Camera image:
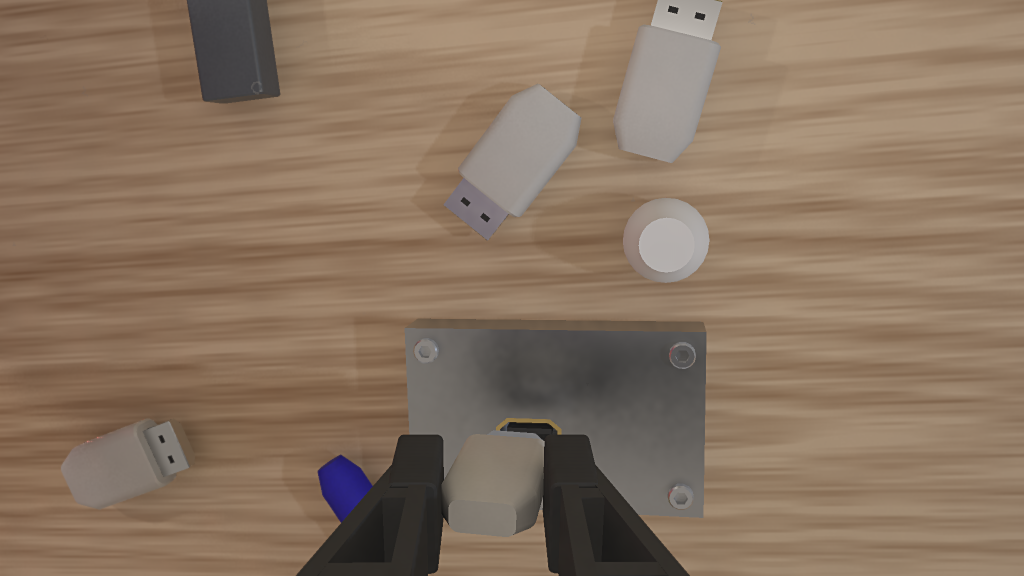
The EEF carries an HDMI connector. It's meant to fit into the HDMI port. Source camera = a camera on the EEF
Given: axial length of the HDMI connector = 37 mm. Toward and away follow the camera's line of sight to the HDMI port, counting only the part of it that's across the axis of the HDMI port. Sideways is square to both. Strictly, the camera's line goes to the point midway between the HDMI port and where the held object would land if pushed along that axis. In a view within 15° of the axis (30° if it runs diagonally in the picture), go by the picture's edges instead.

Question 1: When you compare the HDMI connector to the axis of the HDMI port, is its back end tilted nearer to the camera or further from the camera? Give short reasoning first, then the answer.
If it were straight, the HDMI connector would be seen about 22° from end-on
It's seen about 25° from end-on
Its back end leans 25 - 22 = 3° further from the camera, so its leading end points nearer to the camera
=> further
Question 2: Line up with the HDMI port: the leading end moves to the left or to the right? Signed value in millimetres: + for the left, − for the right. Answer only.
-2.3
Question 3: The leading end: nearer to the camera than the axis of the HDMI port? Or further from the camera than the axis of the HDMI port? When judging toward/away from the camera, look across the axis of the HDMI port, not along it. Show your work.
Leading end at (514, 440), HDMI port at (528, 432)
Gap along the axis ≈ 13.5 mm
Pushed straight in, it lands at (522, 421)
Its miss has a component of 7.1 px nearer to the camera
Scale that way ≈ 3.82 px/mm
Offset = 7.1 / 3.82 = 1.9 mm
=> nearer
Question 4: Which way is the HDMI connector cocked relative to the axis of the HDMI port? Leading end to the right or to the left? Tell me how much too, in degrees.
left, 1 deg
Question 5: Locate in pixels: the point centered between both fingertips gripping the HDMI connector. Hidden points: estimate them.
(493, 475)
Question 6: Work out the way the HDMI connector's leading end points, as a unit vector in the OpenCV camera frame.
[0.16, -0.21, 0.96]
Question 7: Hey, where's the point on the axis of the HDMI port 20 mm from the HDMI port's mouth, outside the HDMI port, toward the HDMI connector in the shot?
(515, 462)
